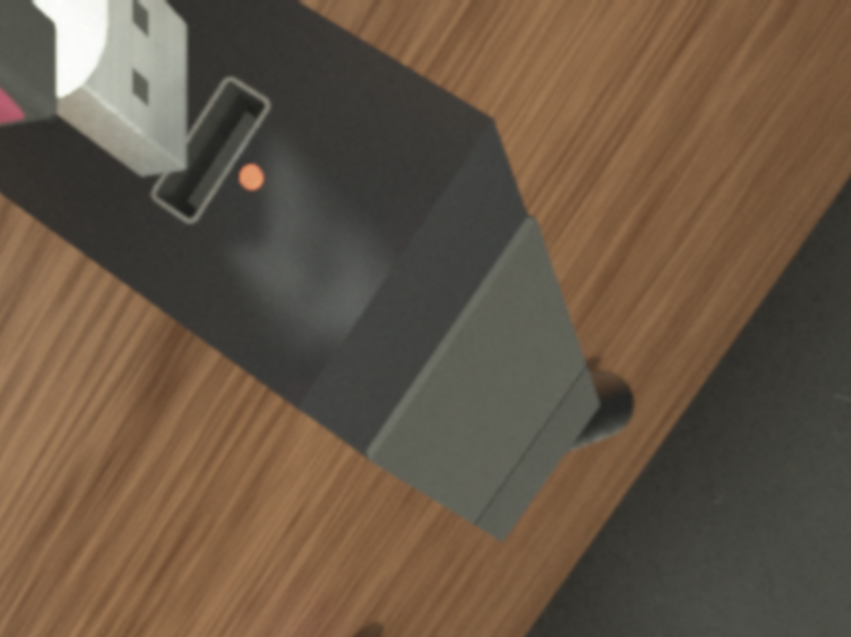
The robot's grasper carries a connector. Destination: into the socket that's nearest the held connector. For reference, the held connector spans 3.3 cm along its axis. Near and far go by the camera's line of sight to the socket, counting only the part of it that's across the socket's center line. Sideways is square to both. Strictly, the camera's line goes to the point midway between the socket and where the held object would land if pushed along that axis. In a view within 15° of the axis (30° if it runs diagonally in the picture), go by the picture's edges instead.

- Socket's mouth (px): (210, 150)
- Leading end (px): (164, 101)
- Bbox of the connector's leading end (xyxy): [140, 24, 188, 178]
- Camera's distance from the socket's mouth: 9.0 cm
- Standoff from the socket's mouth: 6.7 mm
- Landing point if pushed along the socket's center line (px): (210, 150)
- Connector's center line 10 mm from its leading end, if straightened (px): (77, 9)
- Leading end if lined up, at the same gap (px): (164, 101)

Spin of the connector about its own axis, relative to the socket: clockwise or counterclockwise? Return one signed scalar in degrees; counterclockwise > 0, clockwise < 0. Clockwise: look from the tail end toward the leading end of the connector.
35.6

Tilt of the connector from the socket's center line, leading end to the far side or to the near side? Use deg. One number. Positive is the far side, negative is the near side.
0.2

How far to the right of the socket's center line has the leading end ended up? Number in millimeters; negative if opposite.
0.0

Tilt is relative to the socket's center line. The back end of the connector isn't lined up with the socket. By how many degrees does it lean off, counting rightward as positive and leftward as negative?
-4.0°

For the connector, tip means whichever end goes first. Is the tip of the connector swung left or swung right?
It's swung right.
